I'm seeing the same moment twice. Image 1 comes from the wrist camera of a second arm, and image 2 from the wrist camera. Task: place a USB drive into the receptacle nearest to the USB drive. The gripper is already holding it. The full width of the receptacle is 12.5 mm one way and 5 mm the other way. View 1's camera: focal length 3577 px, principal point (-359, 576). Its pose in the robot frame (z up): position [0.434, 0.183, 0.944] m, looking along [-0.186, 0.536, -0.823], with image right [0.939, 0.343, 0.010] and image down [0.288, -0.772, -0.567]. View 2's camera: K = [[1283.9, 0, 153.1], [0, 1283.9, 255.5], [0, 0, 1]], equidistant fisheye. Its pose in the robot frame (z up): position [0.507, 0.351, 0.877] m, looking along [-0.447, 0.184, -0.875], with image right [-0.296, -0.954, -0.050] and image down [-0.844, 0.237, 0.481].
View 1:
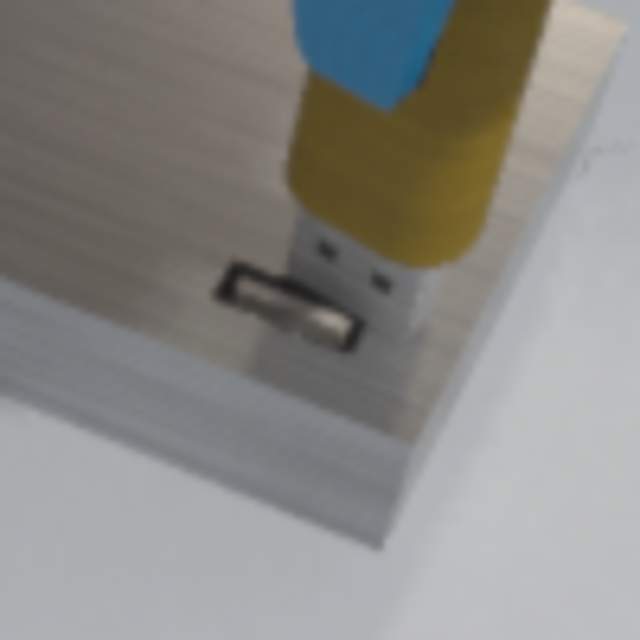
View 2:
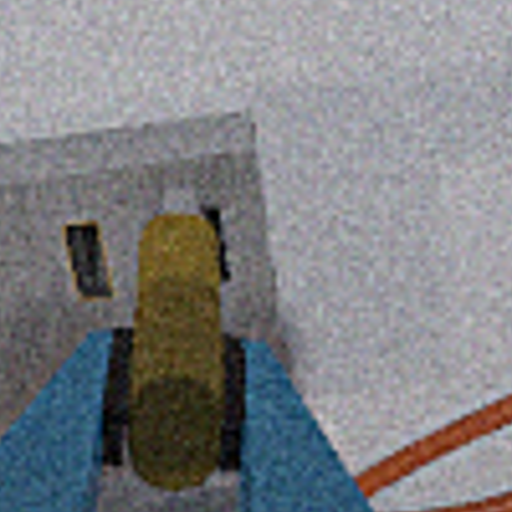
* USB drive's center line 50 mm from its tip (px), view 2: (175, 433)
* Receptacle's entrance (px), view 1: (290, 305)
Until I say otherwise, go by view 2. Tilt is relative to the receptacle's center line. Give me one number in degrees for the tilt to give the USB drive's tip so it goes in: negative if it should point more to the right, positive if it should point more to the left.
-2°
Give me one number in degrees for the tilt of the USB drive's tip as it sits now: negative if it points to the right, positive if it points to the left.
+2°
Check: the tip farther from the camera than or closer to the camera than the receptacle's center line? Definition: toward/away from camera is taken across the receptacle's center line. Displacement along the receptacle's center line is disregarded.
Closer
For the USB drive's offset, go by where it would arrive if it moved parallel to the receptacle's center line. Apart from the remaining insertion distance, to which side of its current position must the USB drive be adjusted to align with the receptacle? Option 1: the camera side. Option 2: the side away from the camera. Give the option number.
2
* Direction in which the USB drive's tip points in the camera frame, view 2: [0.02, -0.48, 0.88]
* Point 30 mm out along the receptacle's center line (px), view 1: (354, 56)
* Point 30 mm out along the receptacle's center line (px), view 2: (204, 362)
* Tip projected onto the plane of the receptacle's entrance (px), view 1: (357, 294)
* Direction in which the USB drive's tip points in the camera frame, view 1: [0.00, 0.55, 0.84]
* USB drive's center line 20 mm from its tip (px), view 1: (399, 135)
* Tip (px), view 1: (358, 292)
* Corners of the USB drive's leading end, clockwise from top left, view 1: (312, 240), (434, 313), (404, 346), (282, 273)
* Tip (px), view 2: (177, 224)
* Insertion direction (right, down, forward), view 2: [0.05, -0.48, 0.88]
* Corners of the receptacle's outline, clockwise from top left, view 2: (184, 211), (218, 206), (230, 282), (197, 286)
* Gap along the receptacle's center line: 0.2 mm
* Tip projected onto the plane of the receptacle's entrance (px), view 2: (177, 223)
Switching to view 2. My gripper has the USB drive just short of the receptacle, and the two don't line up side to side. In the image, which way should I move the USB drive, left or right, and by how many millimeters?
Right, 4.5 mm
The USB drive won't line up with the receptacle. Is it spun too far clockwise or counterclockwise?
It's spun 12° too far clockwise.
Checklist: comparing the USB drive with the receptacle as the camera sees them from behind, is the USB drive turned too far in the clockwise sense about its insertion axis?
Yes
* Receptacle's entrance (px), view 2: (207, 247)
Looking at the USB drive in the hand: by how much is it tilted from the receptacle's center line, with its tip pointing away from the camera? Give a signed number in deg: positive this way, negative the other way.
0
